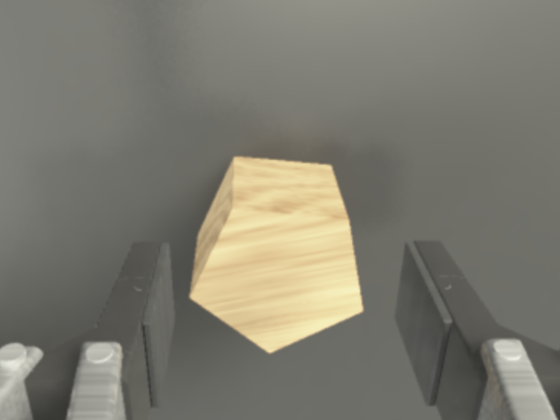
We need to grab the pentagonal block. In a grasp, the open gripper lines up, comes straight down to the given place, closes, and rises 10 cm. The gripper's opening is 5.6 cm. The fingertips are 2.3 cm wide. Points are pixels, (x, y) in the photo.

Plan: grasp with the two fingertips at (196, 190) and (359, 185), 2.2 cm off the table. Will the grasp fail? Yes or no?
No
